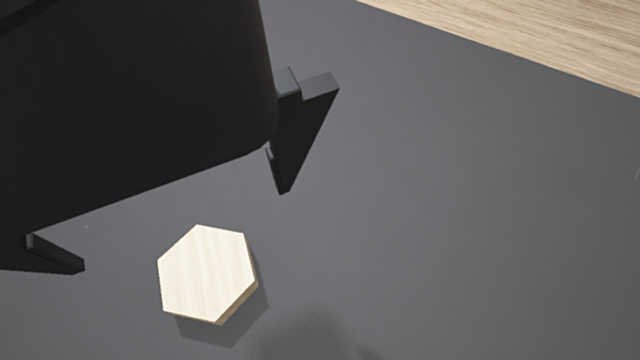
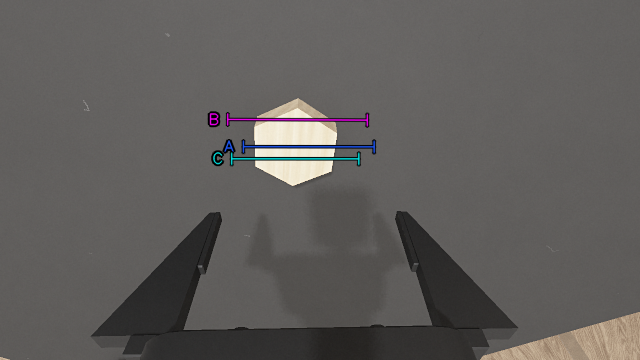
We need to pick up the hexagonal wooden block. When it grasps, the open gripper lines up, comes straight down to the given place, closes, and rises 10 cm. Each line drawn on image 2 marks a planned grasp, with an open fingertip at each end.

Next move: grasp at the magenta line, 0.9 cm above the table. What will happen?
It slips out as the fingers close.
